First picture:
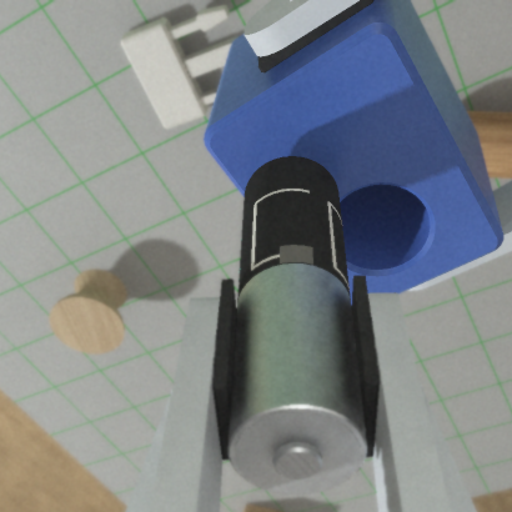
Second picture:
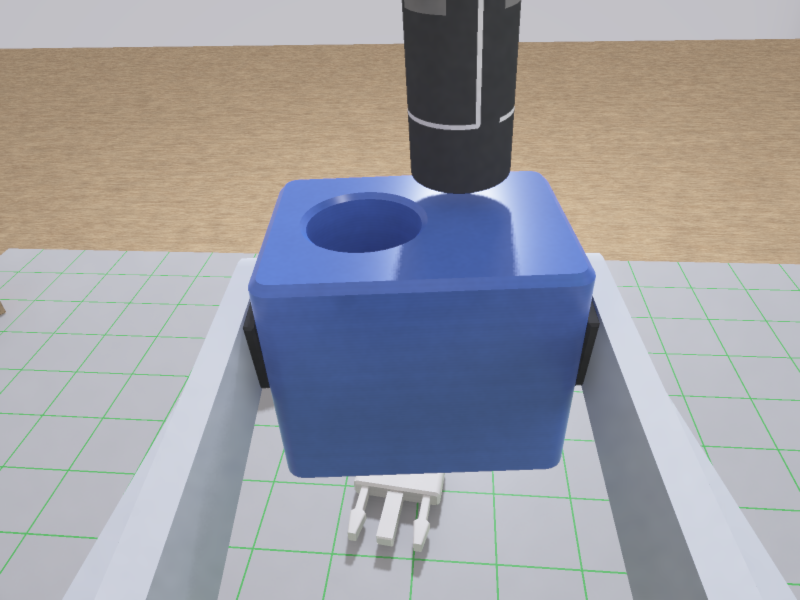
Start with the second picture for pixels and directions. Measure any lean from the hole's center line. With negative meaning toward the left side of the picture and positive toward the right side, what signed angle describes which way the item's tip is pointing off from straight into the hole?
+2°

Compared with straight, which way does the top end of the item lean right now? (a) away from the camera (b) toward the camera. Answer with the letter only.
b

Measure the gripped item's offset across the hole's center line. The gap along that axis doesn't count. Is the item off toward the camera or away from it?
away

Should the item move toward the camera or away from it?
toward

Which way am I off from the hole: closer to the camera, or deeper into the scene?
Deeper into the scene.

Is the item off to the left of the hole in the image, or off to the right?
It's off to the right.

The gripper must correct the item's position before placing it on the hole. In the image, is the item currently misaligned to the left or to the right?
To the right
